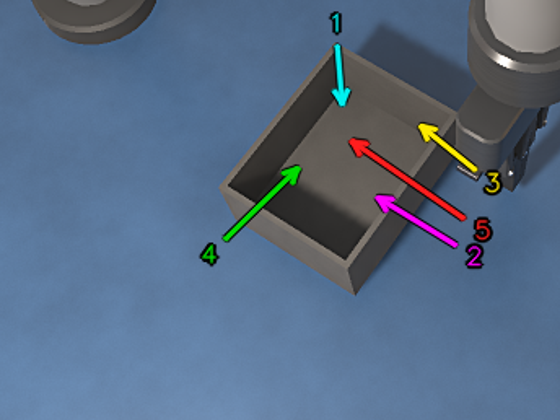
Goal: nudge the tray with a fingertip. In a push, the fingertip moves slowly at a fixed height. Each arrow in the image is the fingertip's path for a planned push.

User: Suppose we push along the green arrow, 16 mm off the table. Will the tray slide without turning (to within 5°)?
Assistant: No
